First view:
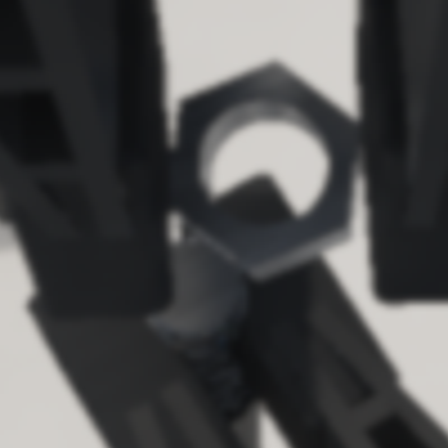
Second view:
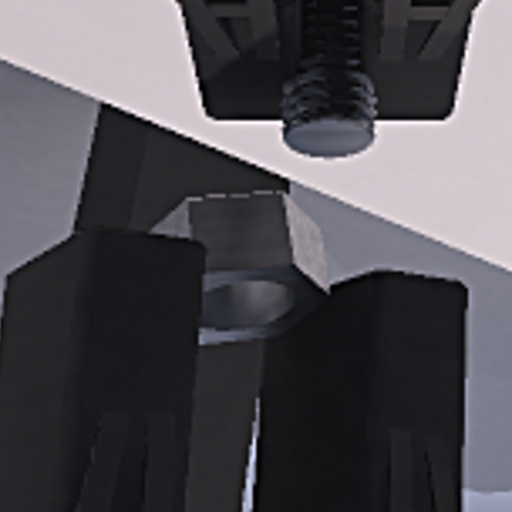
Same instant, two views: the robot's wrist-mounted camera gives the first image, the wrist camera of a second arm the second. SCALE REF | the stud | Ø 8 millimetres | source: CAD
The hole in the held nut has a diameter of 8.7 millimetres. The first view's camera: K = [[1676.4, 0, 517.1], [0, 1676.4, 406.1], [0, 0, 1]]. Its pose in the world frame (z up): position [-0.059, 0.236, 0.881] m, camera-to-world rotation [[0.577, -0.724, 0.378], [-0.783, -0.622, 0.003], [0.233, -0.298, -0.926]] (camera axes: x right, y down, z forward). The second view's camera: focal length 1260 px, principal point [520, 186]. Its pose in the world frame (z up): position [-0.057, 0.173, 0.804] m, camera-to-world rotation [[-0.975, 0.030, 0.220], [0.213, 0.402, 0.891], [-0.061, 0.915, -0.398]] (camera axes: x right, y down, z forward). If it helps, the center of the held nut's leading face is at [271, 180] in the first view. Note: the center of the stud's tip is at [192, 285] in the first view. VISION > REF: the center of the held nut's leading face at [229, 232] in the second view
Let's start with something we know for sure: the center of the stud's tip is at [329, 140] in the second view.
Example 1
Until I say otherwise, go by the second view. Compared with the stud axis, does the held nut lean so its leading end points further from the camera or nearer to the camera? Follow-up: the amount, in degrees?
7 degrees further
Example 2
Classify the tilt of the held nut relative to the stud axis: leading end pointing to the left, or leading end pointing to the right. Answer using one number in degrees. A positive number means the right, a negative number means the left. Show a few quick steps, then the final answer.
Leading end at [229, 232]
10 mm back along its center line: [245, 343]
If it were straight, that would be at [226, 350]
The difference has a component of 19.5 px to the right
At about 13.06 px/mm, that's 19.5 / 13.06 = 1.5 mm
Its tail end leans asin(1.5 / 10) = 9° that way, so its leading end points to the left
Answer: -9
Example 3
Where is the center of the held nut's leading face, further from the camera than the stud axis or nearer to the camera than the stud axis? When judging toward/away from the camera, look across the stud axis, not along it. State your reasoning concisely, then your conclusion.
The second view: leading end at [229, 232], stud at [329, 140]
The first view: leading end at [271, 180], stud at [192, 285]
Let g be the gap along the axis, d the offset away from the second view's camera, and s the offset to the right in the second view
s ≈ -8.0 mm
In the second view it looks 7.6 mm out along the axis: 0.9 g + 0.43 d + 0.02 s = 7.6
In the first view it looks 6.6 mm out along the axis: 0.3 g + 0.91 d - 0.3 s = 6.6
Solving: g = 7.6 mm, d = 2.1 mm
Answer: Further
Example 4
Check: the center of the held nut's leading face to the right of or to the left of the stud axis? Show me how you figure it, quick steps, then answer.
Leading end at [229, 232], stud at [329, 140]
Gap along the axis ≈ 7.6 mm
Pushed straight on, it lands at [231, 149]
Its miss has a component of 97.1 px to the left
Scale that way ≈ 12.1 px/mm
Offset = 97.1 / 12.1 = 8.0 mm
Answer: Left
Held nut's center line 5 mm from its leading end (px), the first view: [265, 168]
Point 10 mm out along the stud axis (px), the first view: [184, 243]
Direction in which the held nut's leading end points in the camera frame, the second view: [-0.23, -0.85, 0.47]
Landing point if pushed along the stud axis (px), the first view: [271, 215]
